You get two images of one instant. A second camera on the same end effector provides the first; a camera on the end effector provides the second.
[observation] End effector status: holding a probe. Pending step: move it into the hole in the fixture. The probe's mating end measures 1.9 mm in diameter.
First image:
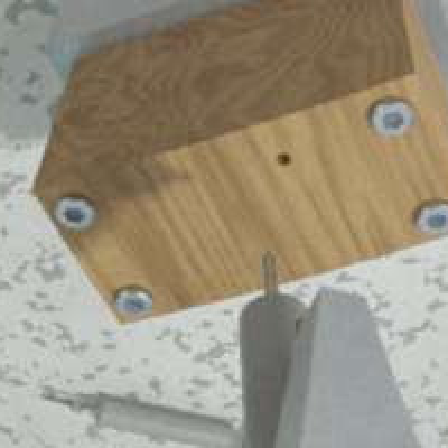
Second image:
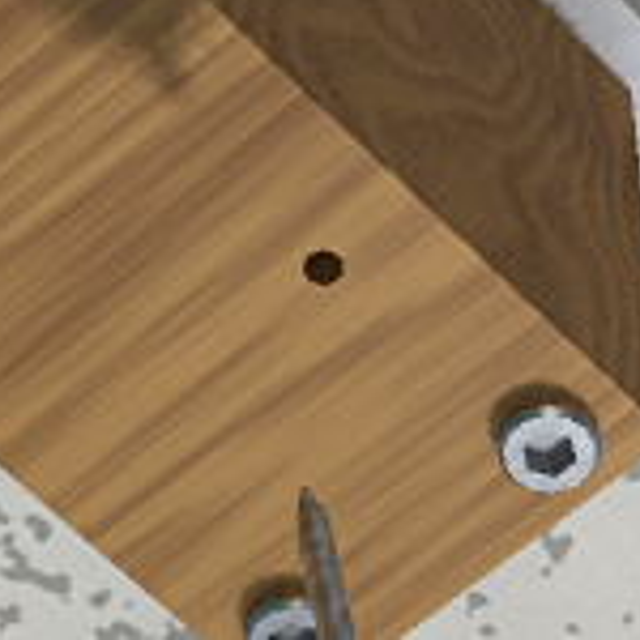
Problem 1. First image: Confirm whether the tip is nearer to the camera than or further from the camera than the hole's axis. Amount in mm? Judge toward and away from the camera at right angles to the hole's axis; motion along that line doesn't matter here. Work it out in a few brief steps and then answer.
The first image: tip at [268, 250], hole at [283, 159]
The second image: tip at [303, 487], hole at [323, 267]
Let g be the gap along the axis, d the offset away from the first image's camera, and s the offset to the right in the first image
s ≈ -1.9 mm
In the first image it looks 12.8 mm out along the axis: 0.61 g + 0.8 d + 0.01 s = 12.8
In the second image it looks -0.1 mm across the axis (right is positive): -0.91 d + 0.41 s = -0.1
Solving: g = 22.0 mm, d = -0.7 mm
=> nearer, 0.7 mm
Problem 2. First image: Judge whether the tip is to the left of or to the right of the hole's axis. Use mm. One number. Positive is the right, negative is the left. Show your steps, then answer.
Tip at [268, 250], hole at [283, 159]
Gap along the axis ≈ 22.1 mm
Pushed straight in, it lands at [271, 155]
Its miss has a component of 12.6 px to the left
Scale that way ≈ 6.51 px/mm
Offset = 12.6 / 6.51 = 1.9 mm
=> -1.9
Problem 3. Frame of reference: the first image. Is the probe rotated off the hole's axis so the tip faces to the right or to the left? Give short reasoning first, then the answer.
Tip at [268, 250]
30 mm back along its center line: [281, 382]
If it were straight, that would be at [262, 416]
The difference has a component of 17.4 px to the right
At about 8.78 px/mm, that's 17.4 / 8.78 = 2.0 mm
Its back end leans asin(2.0 / 30) = 4° that way, so its tip points to the left
=> left
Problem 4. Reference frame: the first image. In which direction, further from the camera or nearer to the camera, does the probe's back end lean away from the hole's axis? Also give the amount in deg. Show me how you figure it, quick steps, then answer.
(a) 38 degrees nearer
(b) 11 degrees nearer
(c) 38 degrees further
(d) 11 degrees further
Tip at [268, 250]
30 mm back along its center line: [281, 382]
If it were straight, that would be at [262, 416]
The difference has a component of 30.6 px nearer to the camera
At about 5.38 px/mm, that's 30.6 / 5.38 = 5.7 mm
Its back end leans asin(5.7 / 30) = 11° that way, so its tip points further from the camera
=> b
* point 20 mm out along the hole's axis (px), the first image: [282, 244]
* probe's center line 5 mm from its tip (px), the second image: [318, 553]
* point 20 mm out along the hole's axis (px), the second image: [306, 492]
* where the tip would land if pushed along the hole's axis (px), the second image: [323, 239]
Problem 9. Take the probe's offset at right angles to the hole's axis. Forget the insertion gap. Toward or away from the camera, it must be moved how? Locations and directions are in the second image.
Away from the camera
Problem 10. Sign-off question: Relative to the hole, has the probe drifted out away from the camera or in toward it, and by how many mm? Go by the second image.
In toward the camera, 2.1 mm
